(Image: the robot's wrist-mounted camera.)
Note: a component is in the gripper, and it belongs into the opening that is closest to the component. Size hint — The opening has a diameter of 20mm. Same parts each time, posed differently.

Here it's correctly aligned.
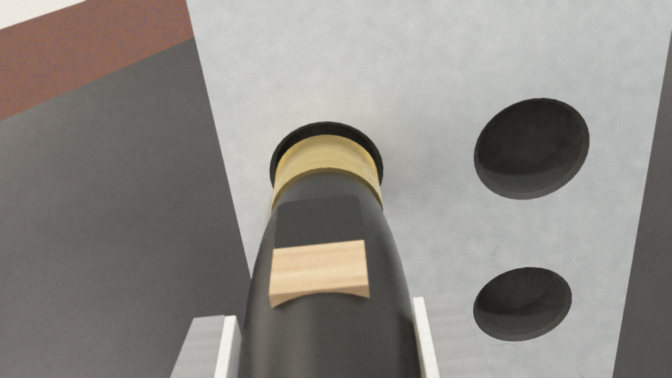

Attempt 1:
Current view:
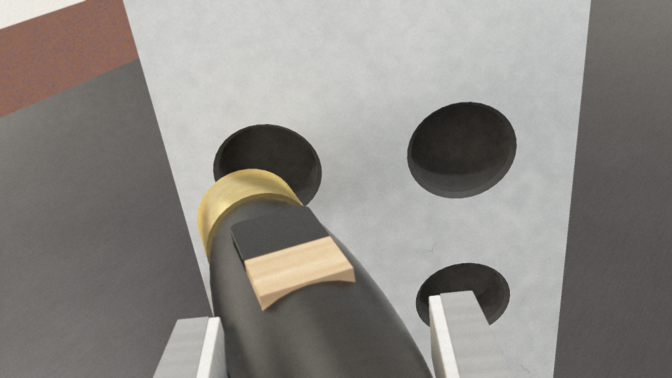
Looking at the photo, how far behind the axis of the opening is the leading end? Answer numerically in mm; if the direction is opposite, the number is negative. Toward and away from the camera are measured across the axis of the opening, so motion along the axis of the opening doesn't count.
3.7
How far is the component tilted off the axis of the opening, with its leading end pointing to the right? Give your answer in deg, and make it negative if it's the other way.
-16
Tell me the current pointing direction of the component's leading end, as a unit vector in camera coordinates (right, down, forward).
[-0.33, -0.37, 0.87]

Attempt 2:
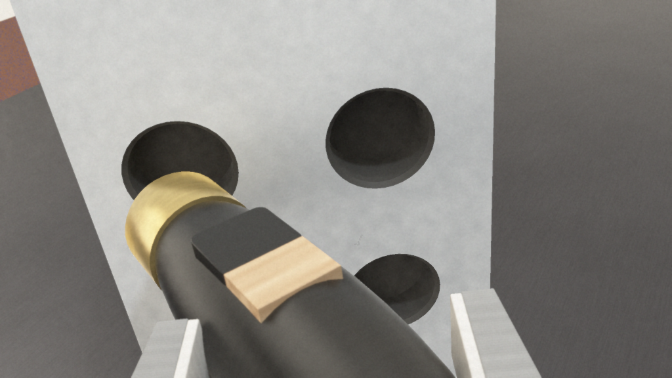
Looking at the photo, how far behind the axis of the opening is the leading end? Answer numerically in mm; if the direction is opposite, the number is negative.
4.3
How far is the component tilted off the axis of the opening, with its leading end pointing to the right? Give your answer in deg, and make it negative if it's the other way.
-25
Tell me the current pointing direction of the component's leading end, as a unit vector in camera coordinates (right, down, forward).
[-0.58, -0.36, 0.74]
